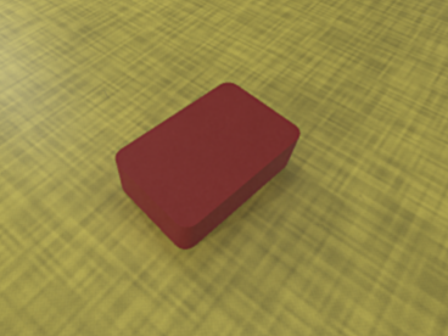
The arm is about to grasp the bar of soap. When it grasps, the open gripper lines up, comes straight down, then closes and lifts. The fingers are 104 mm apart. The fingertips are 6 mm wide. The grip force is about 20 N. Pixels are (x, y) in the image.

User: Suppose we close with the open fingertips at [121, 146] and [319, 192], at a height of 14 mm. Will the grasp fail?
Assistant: No
